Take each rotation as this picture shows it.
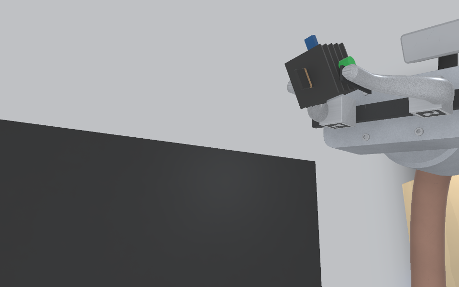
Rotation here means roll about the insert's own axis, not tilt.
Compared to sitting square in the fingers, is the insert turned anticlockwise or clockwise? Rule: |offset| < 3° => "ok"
anticlockwise
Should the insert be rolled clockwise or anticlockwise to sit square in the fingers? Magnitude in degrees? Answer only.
clockwise, 11°
